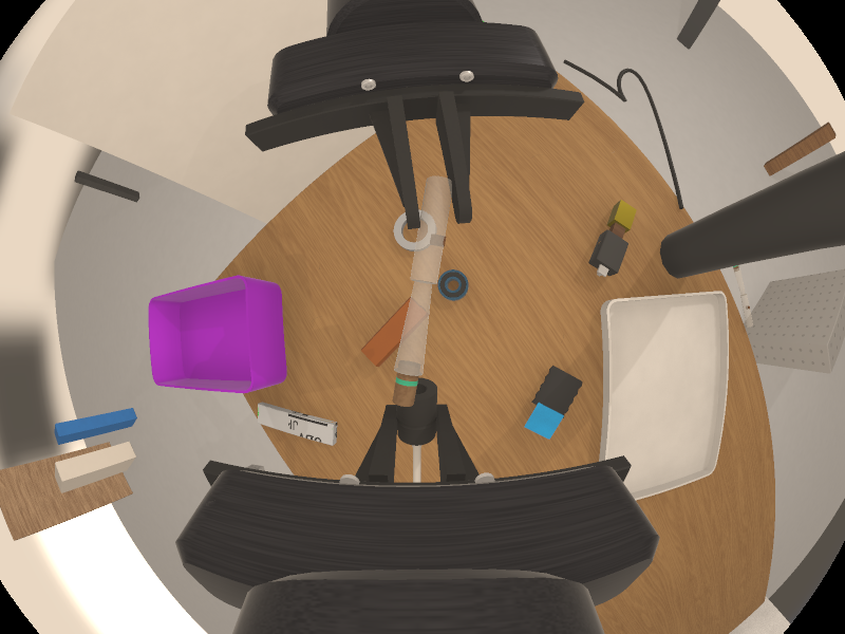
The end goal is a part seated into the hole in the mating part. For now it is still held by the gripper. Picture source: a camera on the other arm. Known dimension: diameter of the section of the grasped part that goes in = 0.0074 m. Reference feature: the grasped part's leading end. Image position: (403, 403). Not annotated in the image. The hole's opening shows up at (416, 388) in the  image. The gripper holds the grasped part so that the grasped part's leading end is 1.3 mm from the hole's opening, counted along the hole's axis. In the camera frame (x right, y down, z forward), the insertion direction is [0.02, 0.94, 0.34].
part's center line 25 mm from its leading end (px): (415, 331)
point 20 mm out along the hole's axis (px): (415, 339)
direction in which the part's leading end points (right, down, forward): [-0.16, 0.98, 0.05]
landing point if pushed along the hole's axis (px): (403, 406)
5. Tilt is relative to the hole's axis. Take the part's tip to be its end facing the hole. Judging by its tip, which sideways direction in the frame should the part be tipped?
Right
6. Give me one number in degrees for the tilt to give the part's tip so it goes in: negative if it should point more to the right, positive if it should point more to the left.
-11°
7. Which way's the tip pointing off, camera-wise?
Toward the camera.
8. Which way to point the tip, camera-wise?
Away from the camera.
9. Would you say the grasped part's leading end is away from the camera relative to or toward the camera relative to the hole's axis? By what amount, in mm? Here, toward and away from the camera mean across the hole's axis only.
11.3 mm toward
